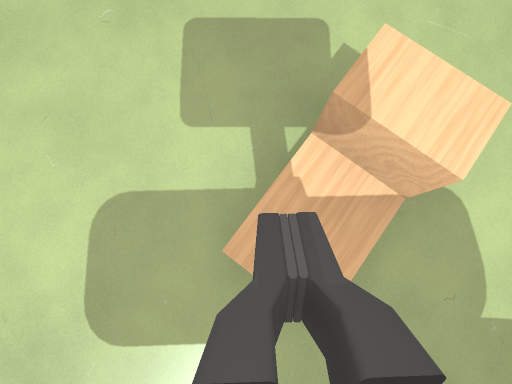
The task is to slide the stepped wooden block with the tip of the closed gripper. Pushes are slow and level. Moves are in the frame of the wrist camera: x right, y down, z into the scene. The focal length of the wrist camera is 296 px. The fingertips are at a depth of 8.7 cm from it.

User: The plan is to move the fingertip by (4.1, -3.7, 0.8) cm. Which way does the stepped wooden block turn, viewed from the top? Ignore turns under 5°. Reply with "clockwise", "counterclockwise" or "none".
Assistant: none

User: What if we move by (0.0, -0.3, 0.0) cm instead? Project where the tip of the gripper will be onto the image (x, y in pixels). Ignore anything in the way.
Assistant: (285, 225)

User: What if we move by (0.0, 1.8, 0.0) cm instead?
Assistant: (285, 298)
